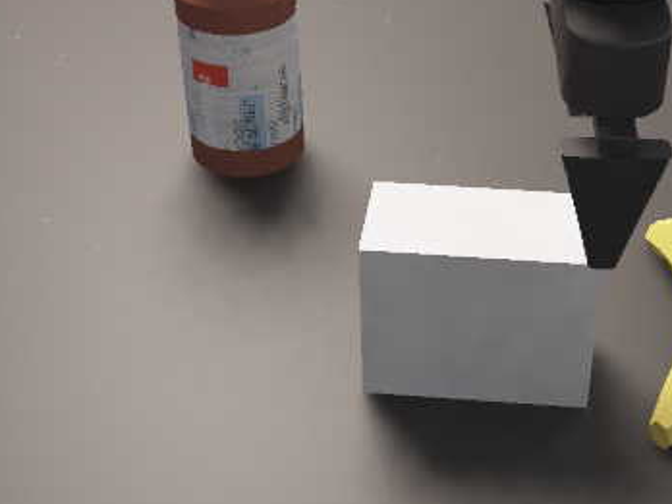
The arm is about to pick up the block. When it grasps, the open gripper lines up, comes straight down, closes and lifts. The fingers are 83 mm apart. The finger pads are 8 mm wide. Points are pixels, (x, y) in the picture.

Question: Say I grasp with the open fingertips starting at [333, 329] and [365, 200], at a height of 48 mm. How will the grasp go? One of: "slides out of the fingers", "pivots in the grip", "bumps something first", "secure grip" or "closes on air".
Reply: slides out of the fingers
